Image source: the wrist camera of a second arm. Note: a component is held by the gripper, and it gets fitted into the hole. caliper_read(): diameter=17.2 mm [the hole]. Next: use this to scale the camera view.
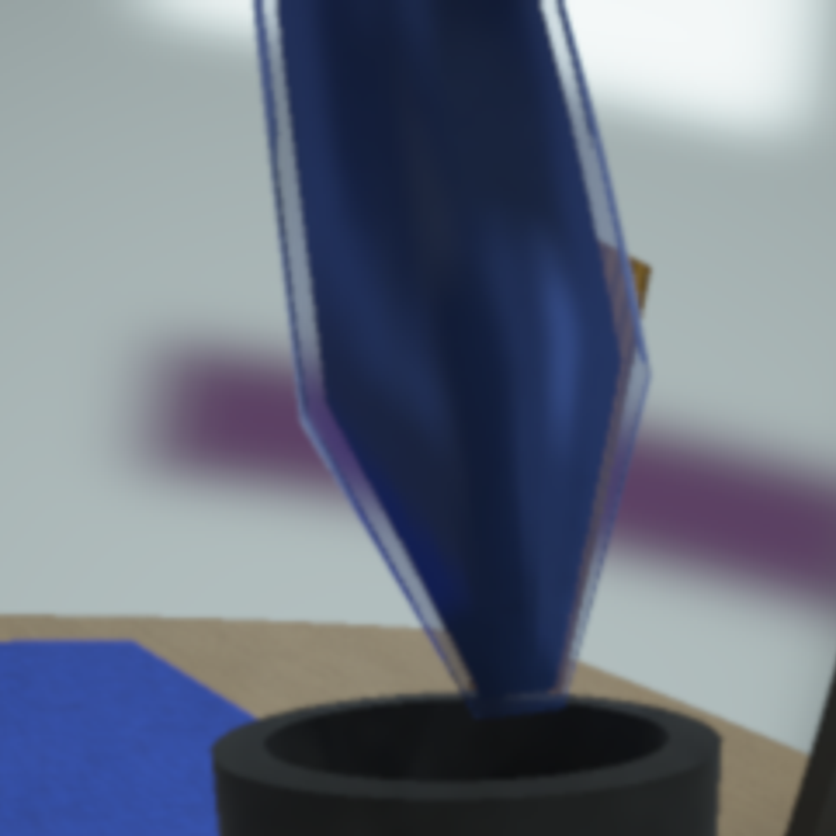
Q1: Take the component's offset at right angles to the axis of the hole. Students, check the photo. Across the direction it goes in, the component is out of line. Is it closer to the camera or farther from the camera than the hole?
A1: Farther
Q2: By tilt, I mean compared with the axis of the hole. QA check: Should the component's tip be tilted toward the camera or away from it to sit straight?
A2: The tip should be tilted 9.0° away from the camera.
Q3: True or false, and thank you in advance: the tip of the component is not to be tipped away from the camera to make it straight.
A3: False
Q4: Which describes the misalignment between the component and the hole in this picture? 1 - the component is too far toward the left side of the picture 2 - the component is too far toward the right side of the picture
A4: 2
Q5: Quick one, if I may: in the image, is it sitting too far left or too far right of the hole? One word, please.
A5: right
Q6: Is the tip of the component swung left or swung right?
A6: It's swung right.
